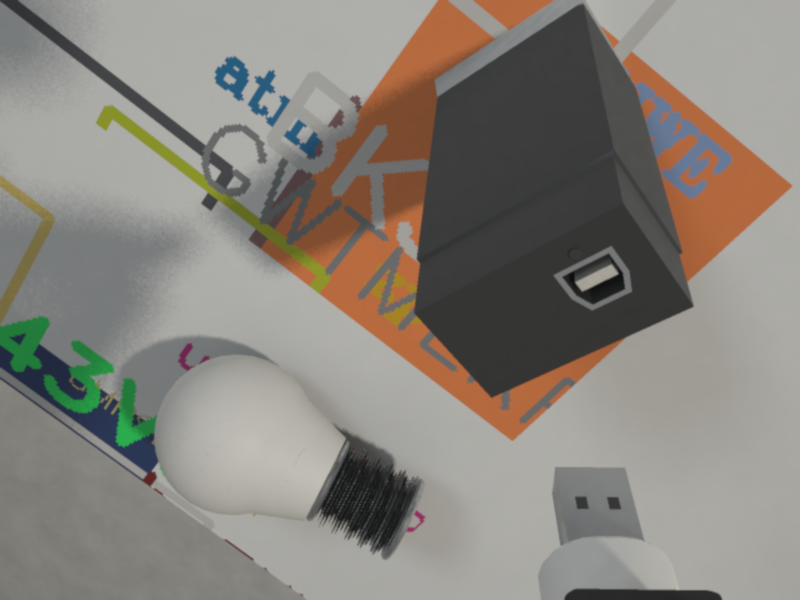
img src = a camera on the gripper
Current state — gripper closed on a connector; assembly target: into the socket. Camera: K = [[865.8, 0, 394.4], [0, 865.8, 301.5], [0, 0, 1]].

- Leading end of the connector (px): [586, 487]
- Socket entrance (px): [597, 281]
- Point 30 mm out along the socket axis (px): [617, 419]
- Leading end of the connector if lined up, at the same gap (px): [628, 500]
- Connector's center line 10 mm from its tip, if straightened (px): [593, 560]
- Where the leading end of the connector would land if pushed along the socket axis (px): [565, 270]
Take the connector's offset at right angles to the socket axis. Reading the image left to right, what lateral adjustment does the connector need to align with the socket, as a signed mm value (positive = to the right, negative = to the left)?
+5 mm
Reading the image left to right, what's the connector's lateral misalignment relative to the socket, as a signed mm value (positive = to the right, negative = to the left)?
-5 mm
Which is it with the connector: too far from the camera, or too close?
Too close to the camera, 3 mm.
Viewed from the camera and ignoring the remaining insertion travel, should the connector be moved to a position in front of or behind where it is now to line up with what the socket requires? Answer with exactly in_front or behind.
behind
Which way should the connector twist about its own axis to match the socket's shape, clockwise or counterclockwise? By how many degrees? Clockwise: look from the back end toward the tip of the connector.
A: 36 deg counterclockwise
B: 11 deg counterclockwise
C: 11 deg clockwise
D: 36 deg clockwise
A
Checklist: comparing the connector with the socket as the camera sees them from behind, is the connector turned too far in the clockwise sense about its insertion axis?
Yes
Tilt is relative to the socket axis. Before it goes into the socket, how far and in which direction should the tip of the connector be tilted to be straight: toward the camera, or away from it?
3° toward the camera
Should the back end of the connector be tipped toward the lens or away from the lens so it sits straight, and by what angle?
Away from the lens, 3°
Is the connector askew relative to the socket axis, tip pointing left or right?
Left
